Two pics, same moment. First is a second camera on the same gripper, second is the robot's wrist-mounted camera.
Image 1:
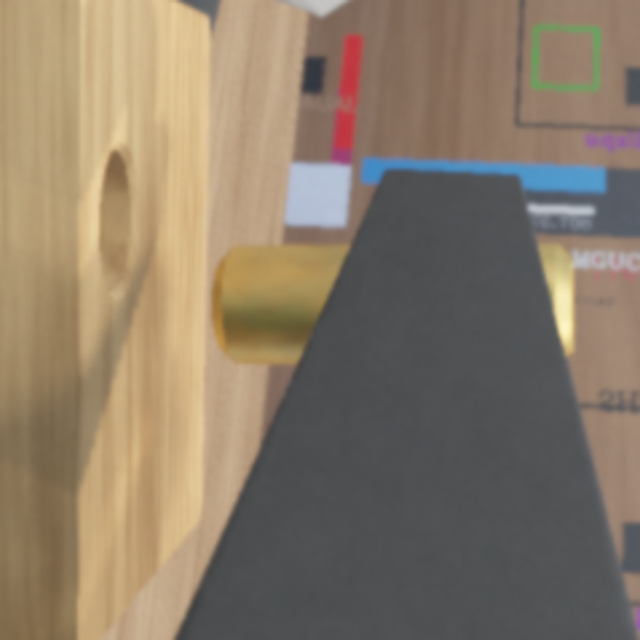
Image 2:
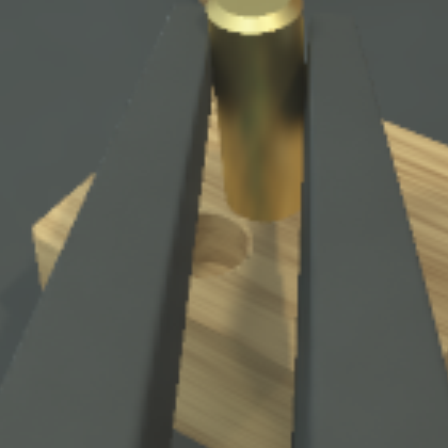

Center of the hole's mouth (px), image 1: (120, 221)
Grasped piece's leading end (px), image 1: (223, 305)
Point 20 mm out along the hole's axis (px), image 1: (285, 228)
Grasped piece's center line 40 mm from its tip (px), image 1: (546, 304)
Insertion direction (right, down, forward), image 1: [-1.00, -0.05, 0.06]
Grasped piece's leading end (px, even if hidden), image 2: (267, 198)
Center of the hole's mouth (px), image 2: (202, 241)
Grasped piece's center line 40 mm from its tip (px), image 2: (254, 11)
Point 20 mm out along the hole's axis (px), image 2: (202, 158)
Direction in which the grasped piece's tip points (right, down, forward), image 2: [0.07, 0.76, 0.65]
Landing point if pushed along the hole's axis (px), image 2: (265, 245)
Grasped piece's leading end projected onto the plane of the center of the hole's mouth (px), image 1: (131, 300)

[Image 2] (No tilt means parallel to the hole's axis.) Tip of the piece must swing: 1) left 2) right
1

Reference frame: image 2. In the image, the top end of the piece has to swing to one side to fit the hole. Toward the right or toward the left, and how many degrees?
Toward the right, 5°

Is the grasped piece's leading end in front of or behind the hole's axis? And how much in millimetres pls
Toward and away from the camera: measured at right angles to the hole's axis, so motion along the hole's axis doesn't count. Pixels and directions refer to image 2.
In front, 0.8 mm

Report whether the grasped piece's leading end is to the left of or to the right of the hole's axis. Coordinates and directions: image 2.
Right

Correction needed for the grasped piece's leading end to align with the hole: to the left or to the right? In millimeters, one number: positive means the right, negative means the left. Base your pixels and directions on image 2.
-11.5

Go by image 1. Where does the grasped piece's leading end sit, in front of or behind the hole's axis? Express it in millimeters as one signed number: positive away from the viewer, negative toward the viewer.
+6.3

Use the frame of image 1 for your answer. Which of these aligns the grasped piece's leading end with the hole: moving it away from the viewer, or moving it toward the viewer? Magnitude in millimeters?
Toward, 6.3 mm

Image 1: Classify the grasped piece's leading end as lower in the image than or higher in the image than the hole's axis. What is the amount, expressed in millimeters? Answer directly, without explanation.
Lower, 9.6 mm

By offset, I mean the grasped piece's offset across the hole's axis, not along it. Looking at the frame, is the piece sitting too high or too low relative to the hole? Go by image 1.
Too low
